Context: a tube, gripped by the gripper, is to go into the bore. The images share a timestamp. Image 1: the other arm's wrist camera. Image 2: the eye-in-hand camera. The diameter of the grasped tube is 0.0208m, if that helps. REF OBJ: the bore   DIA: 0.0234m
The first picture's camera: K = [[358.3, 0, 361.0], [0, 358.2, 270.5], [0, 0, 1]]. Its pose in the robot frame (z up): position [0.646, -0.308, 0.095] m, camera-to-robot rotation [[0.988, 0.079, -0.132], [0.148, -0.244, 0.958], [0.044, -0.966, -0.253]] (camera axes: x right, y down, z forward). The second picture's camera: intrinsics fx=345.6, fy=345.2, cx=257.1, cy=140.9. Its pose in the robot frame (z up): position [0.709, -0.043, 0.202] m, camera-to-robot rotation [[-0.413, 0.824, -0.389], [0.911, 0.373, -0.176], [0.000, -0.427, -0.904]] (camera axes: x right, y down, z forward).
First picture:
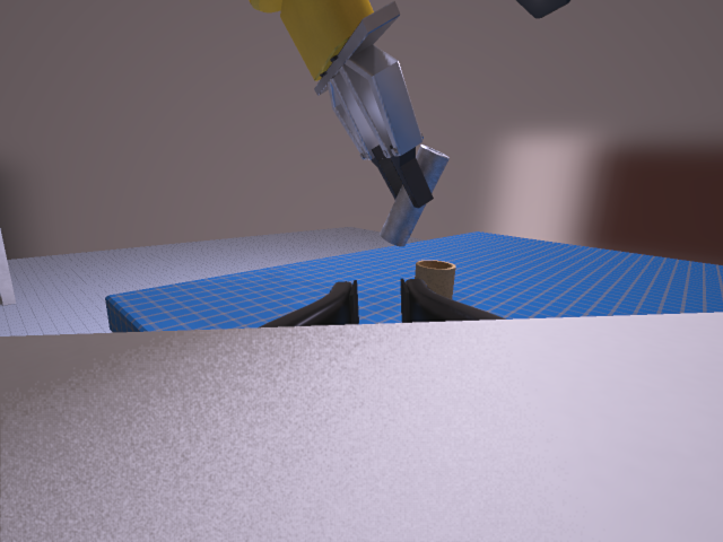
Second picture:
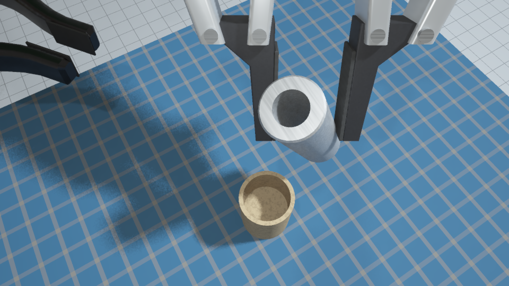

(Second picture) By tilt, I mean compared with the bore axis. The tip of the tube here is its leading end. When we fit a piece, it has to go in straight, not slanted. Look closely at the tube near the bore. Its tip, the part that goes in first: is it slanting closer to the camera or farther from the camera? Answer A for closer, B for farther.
B

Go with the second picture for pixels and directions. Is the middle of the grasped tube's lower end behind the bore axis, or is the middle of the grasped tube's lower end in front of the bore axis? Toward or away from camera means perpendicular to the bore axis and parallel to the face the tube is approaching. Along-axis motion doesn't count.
Behind

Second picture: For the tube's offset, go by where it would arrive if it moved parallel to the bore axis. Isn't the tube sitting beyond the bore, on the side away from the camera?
Yes

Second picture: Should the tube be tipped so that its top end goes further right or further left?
right
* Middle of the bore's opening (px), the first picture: (435, 264)
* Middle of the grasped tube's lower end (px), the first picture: (392, 239)
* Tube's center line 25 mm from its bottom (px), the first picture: (407, 208)
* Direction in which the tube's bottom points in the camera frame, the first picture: [-0.38, 0.82, 0.42]
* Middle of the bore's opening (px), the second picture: (266, 197)
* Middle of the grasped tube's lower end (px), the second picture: (318, 141)
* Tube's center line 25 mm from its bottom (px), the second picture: (310, 132)
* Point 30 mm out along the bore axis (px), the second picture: (268, 176)
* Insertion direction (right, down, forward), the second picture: [0.00, 0.43, 0.90]
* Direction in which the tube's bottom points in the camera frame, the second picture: [0.29, 0.14, 0.95]
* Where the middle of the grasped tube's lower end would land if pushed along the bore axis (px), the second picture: (313, 152)
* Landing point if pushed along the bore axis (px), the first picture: (391, 257)
